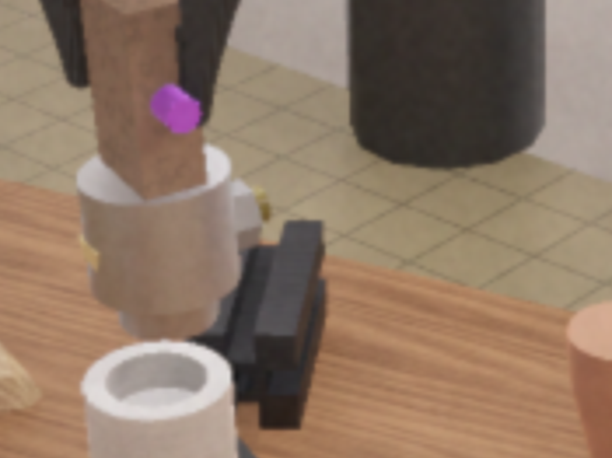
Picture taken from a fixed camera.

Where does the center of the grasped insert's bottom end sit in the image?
(169, 318)
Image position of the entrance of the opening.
(156, 378)
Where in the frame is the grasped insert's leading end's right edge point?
(216, 313)
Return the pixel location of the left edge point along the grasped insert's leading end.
(122, 323)
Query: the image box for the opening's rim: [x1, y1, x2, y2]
[104, 352, 208, 406]
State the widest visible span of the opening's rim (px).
104 px
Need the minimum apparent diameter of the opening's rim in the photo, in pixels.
54 px
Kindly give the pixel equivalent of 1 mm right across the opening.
4.1
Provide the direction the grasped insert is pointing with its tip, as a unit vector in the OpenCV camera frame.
[0.08, 0.89, 0.45]
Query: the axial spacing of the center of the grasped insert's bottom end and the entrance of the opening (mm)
17.3 mm
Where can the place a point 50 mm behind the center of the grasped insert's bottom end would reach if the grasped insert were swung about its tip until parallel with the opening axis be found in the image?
(152, 130)
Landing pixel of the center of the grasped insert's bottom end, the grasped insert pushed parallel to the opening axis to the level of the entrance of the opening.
(174, 380)
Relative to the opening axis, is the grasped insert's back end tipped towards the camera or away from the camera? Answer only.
away
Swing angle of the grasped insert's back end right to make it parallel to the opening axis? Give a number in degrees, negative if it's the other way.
1
